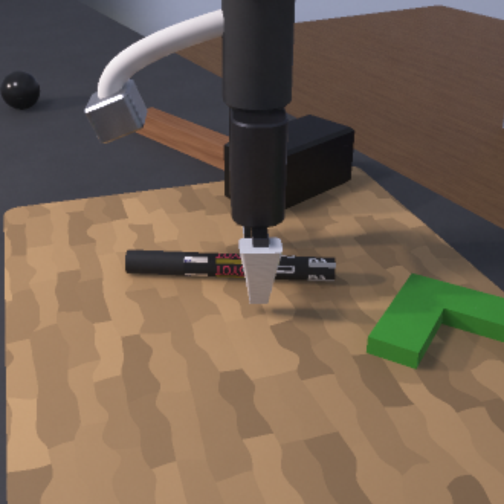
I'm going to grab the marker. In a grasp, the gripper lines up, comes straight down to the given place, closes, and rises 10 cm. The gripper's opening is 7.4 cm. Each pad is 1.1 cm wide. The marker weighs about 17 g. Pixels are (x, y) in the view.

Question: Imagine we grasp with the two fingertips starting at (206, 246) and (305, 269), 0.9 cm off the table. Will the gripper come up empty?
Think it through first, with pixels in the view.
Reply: Way in: a finger hits the marker at (308, 259).
Answer: Yes
